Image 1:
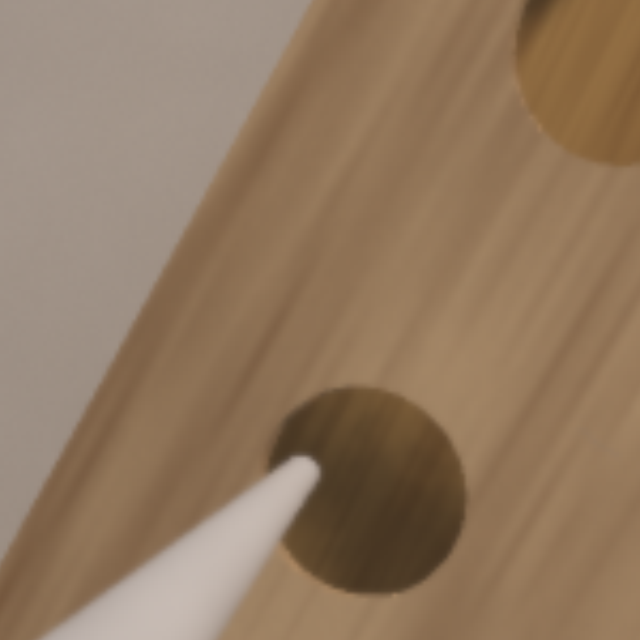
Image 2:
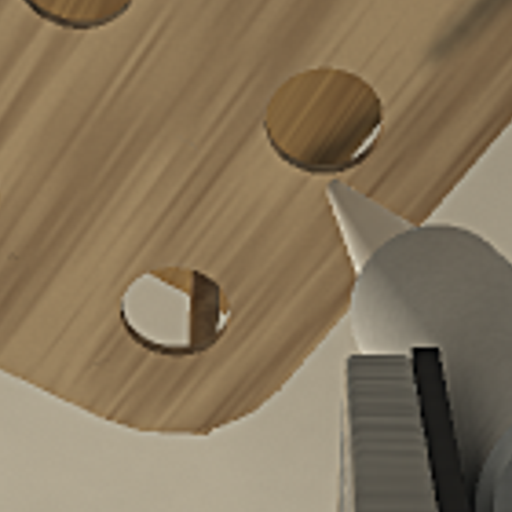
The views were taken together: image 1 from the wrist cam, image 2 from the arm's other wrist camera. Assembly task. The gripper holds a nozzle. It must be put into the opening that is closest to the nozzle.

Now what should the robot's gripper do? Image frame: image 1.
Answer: Swing the nozzle's back end 7 degrees right and 19 degrees up in the image, pivoting on its tip. Shift the nozzle 2.1 mm down in the image. Then push it straight in.
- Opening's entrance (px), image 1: (362, 493)
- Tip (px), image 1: (303, 471)
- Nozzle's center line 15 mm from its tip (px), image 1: (224, 555)
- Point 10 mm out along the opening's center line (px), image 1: (329, 498)
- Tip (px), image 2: (335, 188)
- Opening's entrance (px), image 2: (324, 122)
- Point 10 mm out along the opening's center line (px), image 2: (327, 160)
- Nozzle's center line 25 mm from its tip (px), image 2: (374, 235)
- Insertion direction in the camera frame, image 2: [-0.06, -0.63, 0.77]
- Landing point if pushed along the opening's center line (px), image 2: (331, 136)
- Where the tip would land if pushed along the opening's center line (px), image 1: (348, 465)
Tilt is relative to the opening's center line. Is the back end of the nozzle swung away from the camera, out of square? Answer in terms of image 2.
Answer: No
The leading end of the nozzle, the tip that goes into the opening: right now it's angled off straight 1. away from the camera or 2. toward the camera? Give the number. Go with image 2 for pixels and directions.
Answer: 1
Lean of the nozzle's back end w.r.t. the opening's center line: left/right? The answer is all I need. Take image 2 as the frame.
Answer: Right
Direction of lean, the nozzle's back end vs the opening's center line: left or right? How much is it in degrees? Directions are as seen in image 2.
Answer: 9 degrees right
